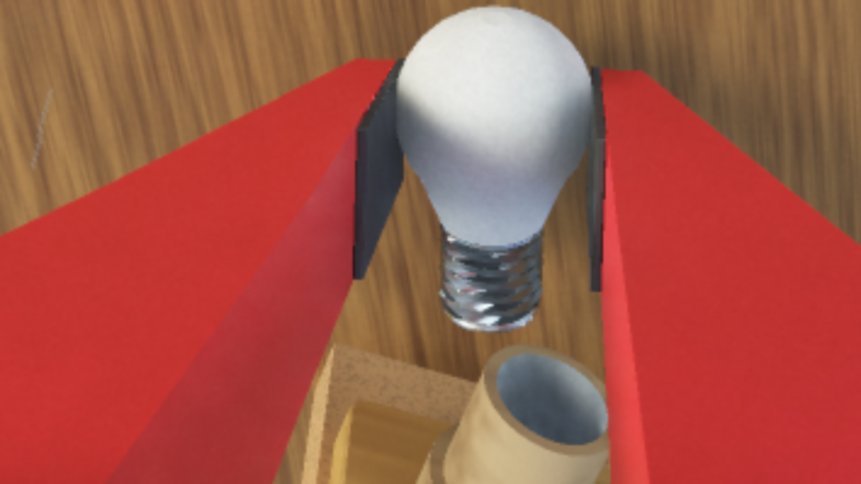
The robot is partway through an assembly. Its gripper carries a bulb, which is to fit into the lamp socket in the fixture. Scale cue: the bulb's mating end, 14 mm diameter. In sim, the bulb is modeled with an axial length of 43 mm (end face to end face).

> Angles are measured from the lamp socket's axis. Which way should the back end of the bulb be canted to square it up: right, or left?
It should be canted right.
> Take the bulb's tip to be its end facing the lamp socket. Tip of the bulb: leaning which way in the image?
Right
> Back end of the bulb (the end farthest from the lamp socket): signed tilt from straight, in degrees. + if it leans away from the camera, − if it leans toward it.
-7°
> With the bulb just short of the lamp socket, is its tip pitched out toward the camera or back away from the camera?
Back away from the camera
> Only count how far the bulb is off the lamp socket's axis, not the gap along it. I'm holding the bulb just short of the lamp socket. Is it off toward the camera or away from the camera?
It's off away from the camera.
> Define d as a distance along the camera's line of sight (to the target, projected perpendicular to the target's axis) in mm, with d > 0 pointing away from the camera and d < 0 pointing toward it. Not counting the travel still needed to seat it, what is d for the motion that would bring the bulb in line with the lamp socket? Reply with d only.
-9
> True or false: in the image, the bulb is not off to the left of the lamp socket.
False
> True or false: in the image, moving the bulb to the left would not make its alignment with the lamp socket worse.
False
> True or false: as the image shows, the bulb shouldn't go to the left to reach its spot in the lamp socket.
True
